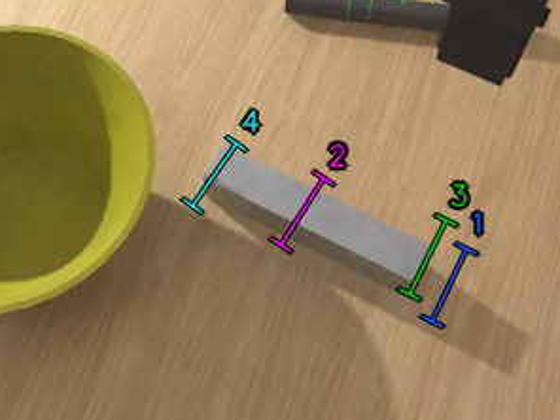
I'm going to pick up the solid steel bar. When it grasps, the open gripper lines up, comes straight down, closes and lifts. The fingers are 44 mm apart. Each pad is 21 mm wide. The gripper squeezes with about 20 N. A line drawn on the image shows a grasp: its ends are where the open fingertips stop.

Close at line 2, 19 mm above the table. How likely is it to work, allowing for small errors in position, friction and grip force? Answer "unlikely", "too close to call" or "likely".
likely
